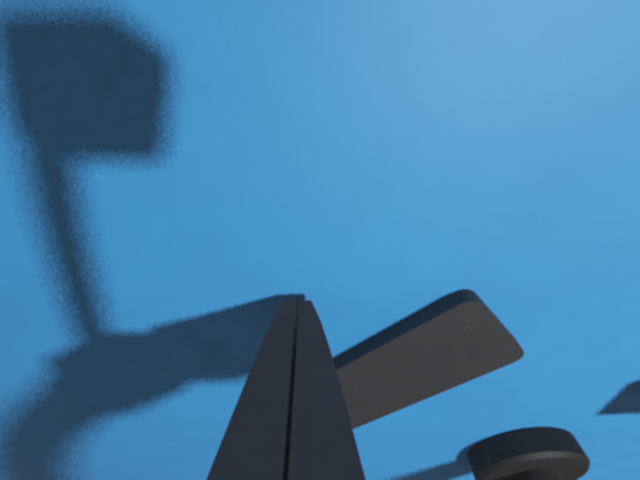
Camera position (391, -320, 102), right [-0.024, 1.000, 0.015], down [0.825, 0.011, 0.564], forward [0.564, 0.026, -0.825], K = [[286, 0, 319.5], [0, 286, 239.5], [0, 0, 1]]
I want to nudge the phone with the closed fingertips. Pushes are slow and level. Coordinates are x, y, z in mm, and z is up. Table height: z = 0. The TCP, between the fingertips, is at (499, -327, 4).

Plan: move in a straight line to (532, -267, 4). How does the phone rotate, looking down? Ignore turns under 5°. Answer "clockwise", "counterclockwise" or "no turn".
clockwise
